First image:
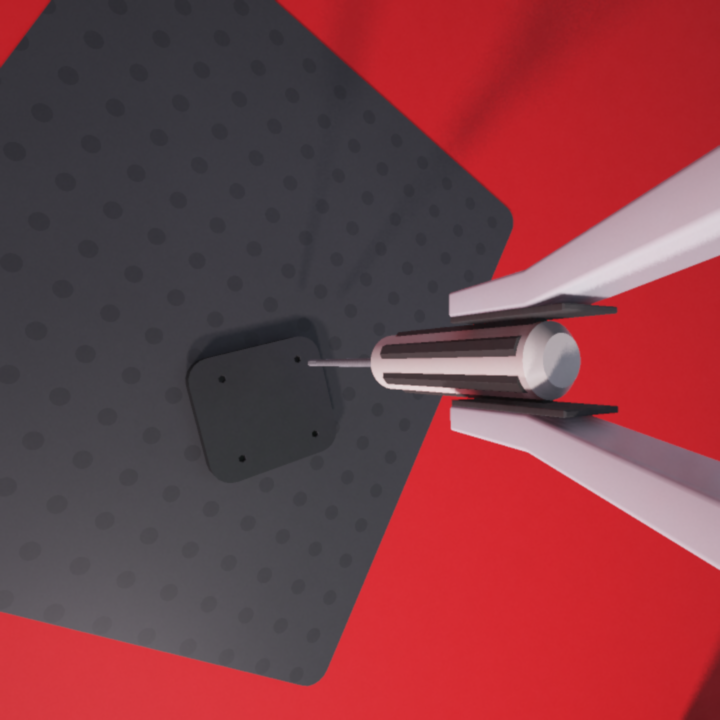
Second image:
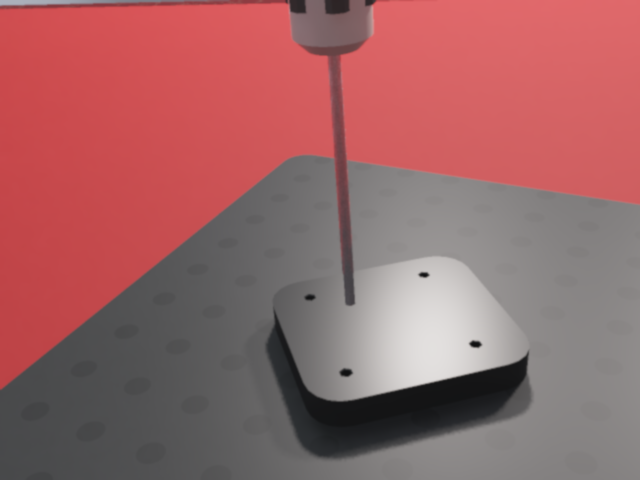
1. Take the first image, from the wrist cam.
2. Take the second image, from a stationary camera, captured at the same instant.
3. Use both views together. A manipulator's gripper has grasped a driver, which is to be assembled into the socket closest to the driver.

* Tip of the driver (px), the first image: (310, 362)
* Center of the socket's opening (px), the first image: (297, 359)
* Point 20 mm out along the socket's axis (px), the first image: (312, 359)
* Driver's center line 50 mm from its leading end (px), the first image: (361, 362)
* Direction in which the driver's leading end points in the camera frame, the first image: [-0.48, 0.01, 0.88]
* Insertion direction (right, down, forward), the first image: [-0.46, 0.00, 0.89]
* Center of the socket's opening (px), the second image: (346, 372)
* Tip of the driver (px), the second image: (350, 303)
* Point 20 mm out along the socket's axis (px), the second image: (343, 314)
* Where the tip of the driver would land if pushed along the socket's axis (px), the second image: (352, 368)
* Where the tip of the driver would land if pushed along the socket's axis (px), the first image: (293, 362)
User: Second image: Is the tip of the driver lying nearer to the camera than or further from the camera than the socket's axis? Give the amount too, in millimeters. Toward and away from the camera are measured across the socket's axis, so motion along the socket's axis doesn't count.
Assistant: Further, 1.9 mm
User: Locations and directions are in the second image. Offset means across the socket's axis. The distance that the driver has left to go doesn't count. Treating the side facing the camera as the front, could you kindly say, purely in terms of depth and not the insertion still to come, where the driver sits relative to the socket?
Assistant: Behind it
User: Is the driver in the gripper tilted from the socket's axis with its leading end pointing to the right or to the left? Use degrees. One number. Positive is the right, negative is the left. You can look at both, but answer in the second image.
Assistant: +1.1
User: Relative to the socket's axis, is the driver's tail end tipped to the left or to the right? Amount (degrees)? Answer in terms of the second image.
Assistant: Left, 1.1°
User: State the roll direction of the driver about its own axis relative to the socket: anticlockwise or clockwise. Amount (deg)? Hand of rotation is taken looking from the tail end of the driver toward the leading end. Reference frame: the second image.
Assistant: Can't tell exactly from this view: probably between 23.0° clockwise and 10.0° anticlockwise. A closer look or another angle would help.
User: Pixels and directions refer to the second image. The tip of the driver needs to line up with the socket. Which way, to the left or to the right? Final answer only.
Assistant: Left
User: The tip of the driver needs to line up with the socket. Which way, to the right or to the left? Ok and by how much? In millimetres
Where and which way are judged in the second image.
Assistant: Left, 2.0 mm
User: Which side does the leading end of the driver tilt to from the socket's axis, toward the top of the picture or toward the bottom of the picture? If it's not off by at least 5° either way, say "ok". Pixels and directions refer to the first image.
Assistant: ok
